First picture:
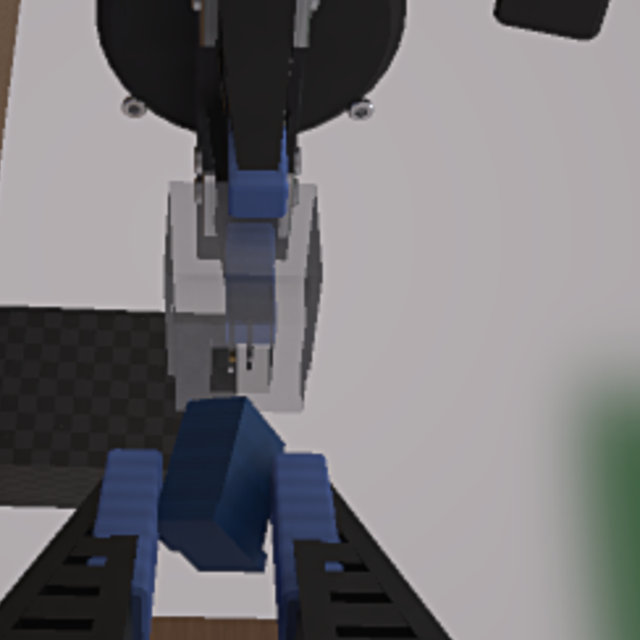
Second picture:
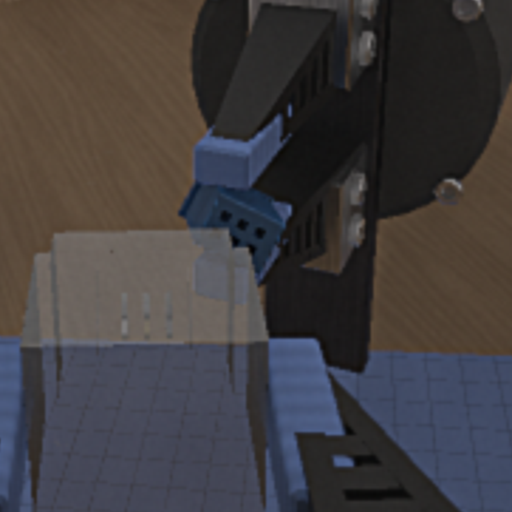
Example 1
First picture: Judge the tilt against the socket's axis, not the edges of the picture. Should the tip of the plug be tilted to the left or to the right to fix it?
The tip should be tilted to the left.
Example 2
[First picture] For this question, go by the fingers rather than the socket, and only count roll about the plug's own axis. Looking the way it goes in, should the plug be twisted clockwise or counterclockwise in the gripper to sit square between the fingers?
It should be twisted clockwise in the gripper.
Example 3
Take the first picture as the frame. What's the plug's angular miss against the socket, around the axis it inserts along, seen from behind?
28.8 degrees counterclockwise
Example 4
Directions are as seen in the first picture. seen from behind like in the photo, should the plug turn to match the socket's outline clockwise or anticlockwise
clockwise
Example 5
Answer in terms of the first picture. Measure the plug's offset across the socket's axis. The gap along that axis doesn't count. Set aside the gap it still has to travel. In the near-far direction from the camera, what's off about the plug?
It's too near the camera.
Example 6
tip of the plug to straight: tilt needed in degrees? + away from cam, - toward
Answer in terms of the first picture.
+2.4°
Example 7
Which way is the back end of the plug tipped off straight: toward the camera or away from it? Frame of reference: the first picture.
The back end is tipped away from the camera.
